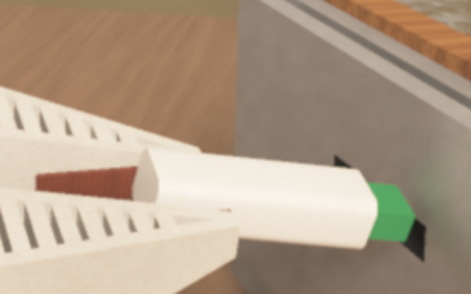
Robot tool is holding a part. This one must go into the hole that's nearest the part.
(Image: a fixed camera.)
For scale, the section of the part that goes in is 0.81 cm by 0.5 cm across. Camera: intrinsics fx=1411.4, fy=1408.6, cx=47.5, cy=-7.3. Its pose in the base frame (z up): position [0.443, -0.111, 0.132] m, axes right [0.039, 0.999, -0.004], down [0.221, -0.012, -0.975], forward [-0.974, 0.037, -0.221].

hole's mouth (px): (411,233)
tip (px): (401,213)
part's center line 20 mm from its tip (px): (283,201)
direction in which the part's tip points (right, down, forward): [0.96, 0.12, 0.23]
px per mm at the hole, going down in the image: 6.4
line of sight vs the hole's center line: 64°
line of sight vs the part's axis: 62°
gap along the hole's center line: 2.1 mm
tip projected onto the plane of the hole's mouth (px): (413,212)
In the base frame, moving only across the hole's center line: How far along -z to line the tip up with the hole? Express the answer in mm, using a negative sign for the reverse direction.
3.7
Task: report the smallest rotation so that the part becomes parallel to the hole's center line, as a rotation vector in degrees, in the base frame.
[10, 2, 1]
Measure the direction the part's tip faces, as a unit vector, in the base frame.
[-0.16, 0.97, -0.18]
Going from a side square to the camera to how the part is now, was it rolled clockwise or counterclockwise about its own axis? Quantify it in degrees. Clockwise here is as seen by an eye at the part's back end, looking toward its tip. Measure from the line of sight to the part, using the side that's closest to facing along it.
34° clockwise
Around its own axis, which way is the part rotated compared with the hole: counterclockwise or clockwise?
clockwise
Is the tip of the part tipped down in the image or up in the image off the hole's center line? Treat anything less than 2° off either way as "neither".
down
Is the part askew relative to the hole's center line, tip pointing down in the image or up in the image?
down
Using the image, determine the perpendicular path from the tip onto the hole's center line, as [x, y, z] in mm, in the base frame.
[-0.3, -0.1, -3.7]
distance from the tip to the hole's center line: 3.8 mm
